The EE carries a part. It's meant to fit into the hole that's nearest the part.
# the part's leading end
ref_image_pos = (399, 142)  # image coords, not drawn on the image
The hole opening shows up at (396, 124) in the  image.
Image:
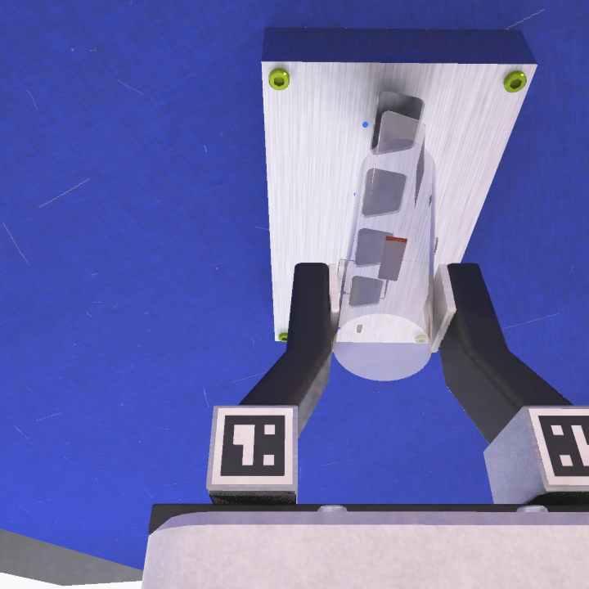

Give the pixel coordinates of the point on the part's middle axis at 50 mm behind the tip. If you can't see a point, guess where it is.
(389, 251)
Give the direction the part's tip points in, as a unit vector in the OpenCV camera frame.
[0.17, -0.79, 0.59]
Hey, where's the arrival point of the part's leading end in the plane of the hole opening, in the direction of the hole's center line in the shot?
(396, 124)
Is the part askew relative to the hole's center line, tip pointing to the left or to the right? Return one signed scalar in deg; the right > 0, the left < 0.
+9
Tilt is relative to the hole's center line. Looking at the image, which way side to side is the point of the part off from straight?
Right
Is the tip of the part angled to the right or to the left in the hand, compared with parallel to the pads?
right
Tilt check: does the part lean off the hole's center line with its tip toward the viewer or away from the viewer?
away
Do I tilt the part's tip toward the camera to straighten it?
Yes.
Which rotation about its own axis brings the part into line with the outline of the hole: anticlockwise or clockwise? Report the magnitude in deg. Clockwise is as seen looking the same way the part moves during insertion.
0 deg
